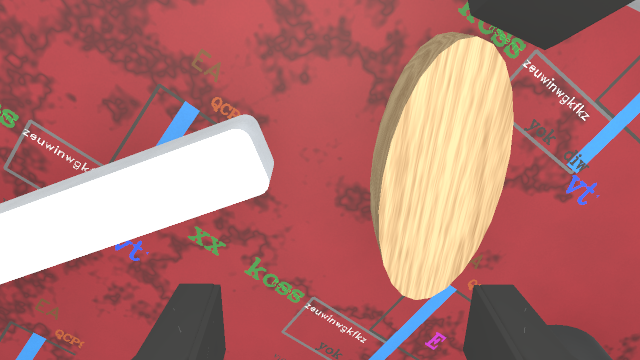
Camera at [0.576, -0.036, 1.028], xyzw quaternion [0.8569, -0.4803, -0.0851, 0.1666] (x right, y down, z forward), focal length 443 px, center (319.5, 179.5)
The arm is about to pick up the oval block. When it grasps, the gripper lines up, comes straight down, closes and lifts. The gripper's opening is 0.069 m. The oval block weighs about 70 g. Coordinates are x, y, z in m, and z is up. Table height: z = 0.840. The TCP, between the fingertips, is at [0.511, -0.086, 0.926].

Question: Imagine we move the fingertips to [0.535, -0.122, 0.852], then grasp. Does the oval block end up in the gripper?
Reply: Yes.

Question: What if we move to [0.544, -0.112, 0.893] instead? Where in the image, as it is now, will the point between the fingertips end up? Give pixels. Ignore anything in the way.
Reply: [458, 217]

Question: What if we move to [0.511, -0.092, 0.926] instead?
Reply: [363, 326]

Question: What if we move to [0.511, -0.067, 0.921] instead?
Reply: [288, 277]

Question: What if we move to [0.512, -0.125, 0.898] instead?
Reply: [434, 309]

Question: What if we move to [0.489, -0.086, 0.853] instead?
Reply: [308, 246]
